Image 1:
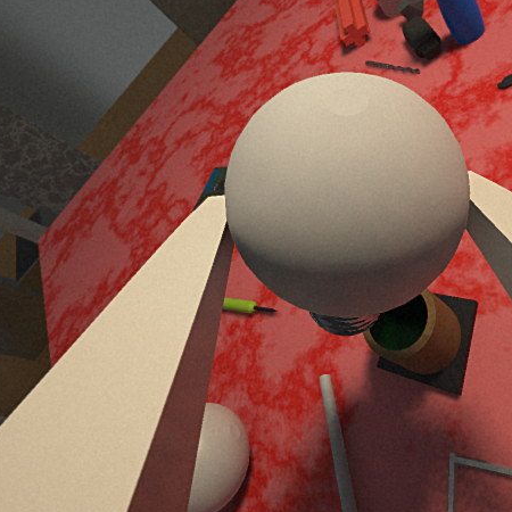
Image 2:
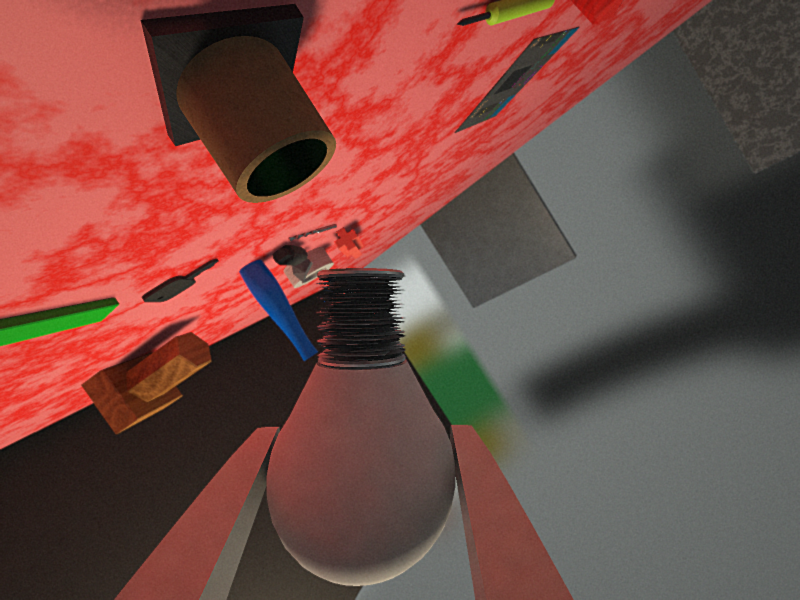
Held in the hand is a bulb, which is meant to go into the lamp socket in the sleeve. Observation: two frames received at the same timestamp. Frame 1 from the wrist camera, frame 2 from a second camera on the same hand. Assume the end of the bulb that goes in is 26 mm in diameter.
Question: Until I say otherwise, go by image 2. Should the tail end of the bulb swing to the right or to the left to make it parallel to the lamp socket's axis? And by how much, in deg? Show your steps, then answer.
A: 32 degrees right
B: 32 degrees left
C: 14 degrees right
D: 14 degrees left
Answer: Leading end at [361, 271]
50 mm back along its center line: [363, 443]
If it were straight, that would be at [453, 414]
The difference has a component of 91.8 px to the left
At about 3.43 px/mm, that's 91.8 / 3.43 = 26.8 mm
Its tail end leans asin(26.8 / 50) = 32° that way, so its leading end points to the right
So: A

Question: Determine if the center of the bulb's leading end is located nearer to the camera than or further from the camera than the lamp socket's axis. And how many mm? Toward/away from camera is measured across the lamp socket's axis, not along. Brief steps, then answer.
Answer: Image 2: leading end at [361, 271], lamp socket at [288, 169]
Image 1: leading end at [345, 299], lamp socket at [396, 316]
Let g be the gap along the axis, d the offset away from image 2's camera, and s the offset to the right in image 2
s ≈ 1.5 mm
In image 2 it looks 32.4 mm out along the axis: 0.92 g + 0.4 d = 32.4
In image 1 it looks 4.9 mm across the axis (down is positive): -0.72 d + 0.69 s = 4.9
Solving: g = 37.6 mm, d = -5.4 mm
So: Nearer, 5.4 mm

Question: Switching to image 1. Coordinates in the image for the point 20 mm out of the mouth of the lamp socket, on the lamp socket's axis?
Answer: [372, 300]

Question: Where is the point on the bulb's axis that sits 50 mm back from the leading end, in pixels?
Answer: [345, 214]

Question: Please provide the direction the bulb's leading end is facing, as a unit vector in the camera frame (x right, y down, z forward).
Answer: [0.02, 0.63, 0.78]

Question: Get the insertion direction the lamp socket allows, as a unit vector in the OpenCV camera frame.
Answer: [0.55, 0.50, 0.66]

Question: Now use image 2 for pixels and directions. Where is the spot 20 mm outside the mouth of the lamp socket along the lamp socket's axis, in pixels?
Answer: [325, 226]

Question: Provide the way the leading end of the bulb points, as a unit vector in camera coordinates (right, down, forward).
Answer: [-0.01, -1.00, -0.02]

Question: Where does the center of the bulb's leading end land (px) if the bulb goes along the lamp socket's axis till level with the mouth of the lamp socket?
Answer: [288, 159]

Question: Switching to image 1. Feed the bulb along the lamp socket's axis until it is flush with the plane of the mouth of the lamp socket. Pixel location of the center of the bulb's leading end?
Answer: [395, 330]
